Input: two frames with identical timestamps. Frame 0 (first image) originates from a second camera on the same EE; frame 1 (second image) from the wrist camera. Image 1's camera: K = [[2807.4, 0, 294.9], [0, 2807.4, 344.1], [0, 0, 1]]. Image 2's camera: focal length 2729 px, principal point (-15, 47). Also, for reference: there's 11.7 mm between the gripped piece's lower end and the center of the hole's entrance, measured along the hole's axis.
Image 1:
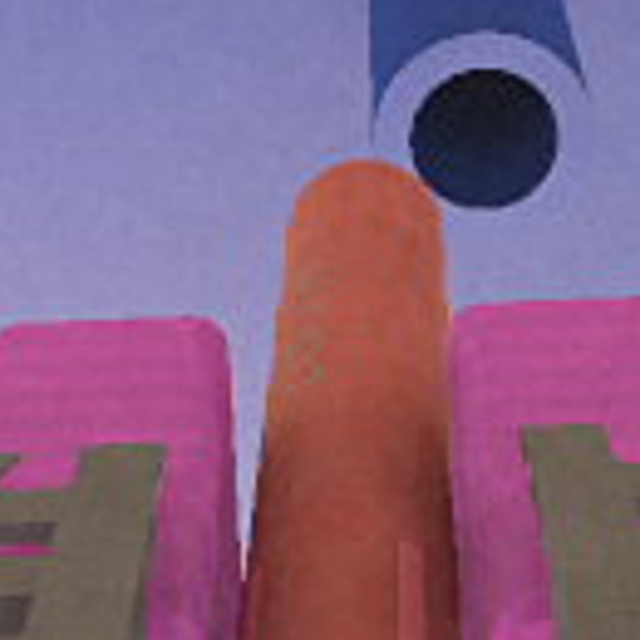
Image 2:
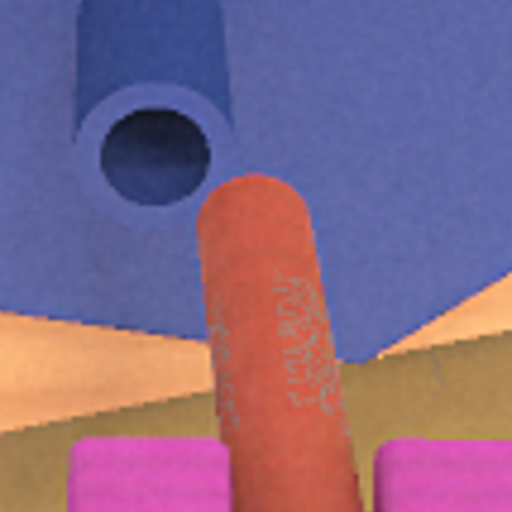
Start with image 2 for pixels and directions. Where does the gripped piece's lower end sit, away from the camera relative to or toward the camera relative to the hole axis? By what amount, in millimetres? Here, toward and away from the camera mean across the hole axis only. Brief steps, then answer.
Image 2: leading end at (253, 225), hole at (155, 157)
Image 1: leading end at (365, 234), hole at (484, 140)
Let g be the gap along the axis, d the offset away from image 2's camera, and s the offset to the right in image 2
s ≈ 6.2 mm
In image 2 it looks 4.7 mm out along the axis: 0.42 g + 0.91 d - 0.03 s = 4.7
In image 1 it looks 3.6 mm out along the axis: 0.33 g - 0.94 d - 0.05 s = 3.6
Solving: g = 11.7 mm, d = 0.0 mm
Final answer: 0.0 mm
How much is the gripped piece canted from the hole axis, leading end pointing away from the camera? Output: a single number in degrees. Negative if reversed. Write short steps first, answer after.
Leading end at (253, 225)
30 mm back along its center line: (291, 485)
If it were straight, that would be at (280, 466)
The difference has a component of 19.6 px away from the camera
At about 15.49 px/mm, that's 19.6 / 15.49 = 1.3 mm
Its tail end leans asin(1.3 / 30) = 2° that way, so its leading end points toward the camera
Final answer: -2
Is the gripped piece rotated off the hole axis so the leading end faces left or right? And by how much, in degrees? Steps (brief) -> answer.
Leading end at (253, 225)
30 mm back along its center line: (291, 485)
If it were straight, that would be at (280, 466)
The difference has a component of 9.5 px right
At about 18.07 px/mm, that's 9.5 / 18.07 = 0.5 mm
Its tail end leans asin(0.5 / 30) = 1° that way, so its leading end points left
Final answer: left, 1°
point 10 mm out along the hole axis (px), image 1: (494, 207)
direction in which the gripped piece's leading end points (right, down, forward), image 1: [0.04, -0.35, 0.94]
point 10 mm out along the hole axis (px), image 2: (157, 221)
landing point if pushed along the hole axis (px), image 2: (244, 150)
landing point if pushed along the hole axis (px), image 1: (363, 154)
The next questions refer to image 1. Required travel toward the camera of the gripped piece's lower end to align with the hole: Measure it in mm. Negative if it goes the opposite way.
0.2
